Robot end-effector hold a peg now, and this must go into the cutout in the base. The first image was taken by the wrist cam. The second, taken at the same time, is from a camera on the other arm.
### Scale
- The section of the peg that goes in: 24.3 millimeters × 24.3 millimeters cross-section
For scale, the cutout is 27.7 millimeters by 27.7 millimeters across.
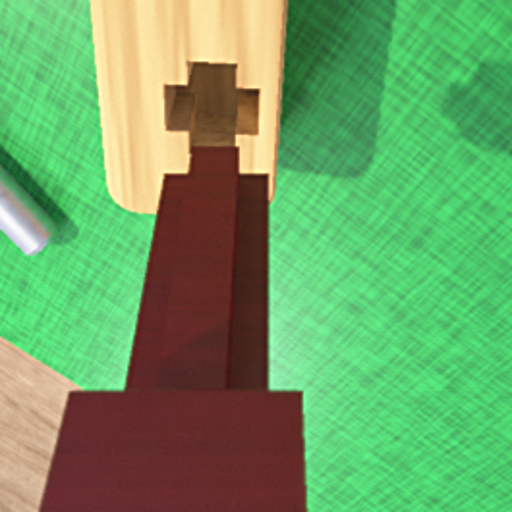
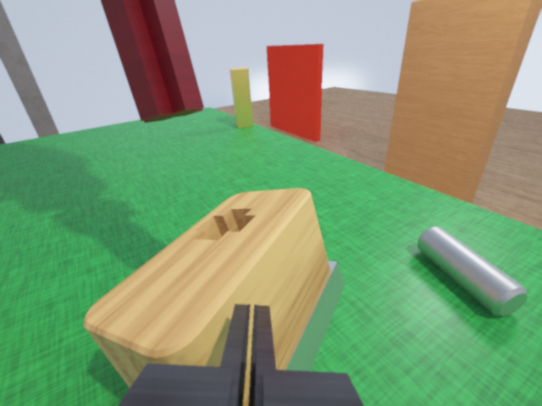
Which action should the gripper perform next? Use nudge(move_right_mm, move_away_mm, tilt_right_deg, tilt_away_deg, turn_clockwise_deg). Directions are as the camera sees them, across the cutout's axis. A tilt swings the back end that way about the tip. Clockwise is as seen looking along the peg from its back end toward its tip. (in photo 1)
nudge(-4.6, 0.4, -1, -8, 3)

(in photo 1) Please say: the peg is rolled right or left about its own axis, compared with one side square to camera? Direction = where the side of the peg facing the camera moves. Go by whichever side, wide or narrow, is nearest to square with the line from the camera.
Left
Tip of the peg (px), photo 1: (218, 192)
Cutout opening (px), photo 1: (211, 110)
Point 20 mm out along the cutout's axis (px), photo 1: (207, 137)
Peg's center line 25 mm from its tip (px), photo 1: (211, 260)
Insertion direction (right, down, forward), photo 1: [0.00, -0.60, 0.80]
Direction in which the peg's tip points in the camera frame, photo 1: [0.00, -0.71, 0.71]
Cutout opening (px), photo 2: (225, 222)
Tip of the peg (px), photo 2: (173, 115)
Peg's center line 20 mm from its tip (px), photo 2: (158, 63)
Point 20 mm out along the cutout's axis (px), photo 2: (209, 184)
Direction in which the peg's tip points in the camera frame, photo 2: [0.22, 0.94, 0.26]
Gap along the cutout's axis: 51.2 mm
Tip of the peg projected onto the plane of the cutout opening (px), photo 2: (218, 222)
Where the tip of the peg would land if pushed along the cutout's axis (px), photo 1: (227, 111)
